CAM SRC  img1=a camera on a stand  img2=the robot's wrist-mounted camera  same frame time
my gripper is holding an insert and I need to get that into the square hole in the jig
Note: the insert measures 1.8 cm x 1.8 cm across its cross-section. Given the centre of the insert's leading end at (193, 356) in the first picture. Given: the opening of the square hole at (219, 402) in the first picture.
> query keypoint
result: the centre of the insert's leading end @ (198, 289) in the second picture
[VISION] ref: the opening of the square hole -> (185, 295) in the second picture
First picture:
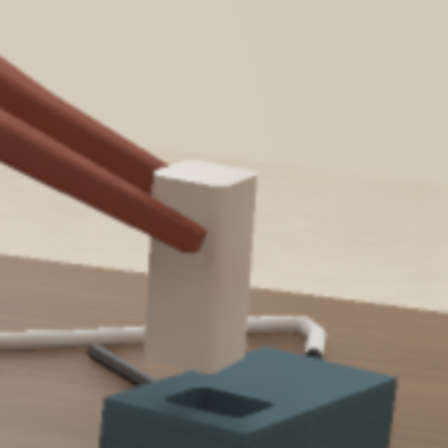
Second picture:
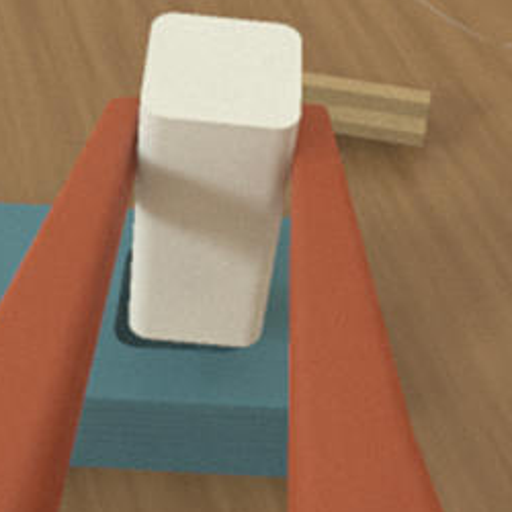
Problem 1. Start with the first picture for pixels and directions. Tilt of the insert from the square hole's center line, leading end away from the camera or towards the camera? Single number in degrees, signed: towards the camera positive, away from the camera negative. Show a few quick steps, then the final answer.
If it were straight, the insert would be seen about 77° from end-on
It's seen about 72° from end-on
Its back end leans 77 - 72 = 5° towards the camera, so its leading end points away from the camera
Answer: -5
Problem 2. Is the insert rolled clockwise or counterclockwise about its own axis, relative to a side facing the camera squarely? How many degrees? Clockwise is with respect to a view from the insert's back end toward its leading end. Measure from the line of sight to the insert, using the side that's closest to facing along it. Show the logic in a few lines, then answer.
Across its leading end, its midline runs from (157, 348) to (230, 365)
Square to the camera, that would run from (152, 353) to (235, 359)
So it's rolled about 27° clockwise
Answer: clockwise, 27 deg
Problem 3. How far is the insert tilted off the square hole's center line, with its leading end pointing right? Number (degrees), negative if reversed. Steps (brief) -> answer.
Leading end at (193, 356)
30 mm back along its center line: (202, 225)
If it were straight, that would be at (208, 223)
The difference has a component of 5.6 px left
At about 4.63 px/mm, that's 5.6 / 4.63 = 1.2 mm
Its back end leans asin(1.2 / 30) = 2° that way, so its leading end points right
Answer: 2
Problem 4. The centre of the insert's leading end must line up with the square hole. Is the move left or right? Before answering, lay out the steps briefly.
Leading end at (193, 356), square hole at (219, 402)
Gap along the axis ≈ 9.4 mm
Pushed straight in, it lands at (189, 398)
Its miss has a component of 30.3 px left
Scale that way ≈ 4.58 px/mm
Offset = 30.3 / 4.58 = 6.6 mm
Answer: right
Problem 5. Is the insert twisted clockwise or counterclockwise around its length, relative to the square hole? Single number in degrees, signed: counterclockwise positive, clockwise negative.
1
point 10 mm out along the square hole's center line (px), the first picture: (224, 358)
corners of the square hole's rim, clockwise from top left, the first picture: (158, 399), (201, 385), (279, 404), (238, 419)
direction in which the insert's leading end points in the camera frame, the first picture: [-0.03, 0.97, 0.25]
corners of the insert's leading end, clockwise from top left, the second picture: (141, 234), (264, 245), (260, 348), (127, 336)
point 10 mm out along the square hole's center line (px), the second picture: (183, 252)
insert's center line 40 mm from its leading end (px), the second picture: (222, 79)
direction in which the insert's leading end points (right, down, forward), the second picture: [-0.11, 0.71, 0.70]
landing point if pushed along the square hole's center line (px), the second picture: (199, 329)
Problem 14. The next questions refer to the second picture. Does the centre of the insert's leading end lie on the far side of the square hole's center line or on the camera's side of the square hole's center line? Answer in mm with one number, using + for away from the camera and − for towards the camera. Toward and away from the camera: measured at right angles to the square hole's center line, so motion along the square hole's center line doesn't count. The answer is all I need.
-6.3
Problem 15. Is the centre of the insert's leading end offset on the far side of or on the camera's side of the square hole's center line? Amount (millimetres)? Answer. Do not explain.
camera's side, 6.3 mm
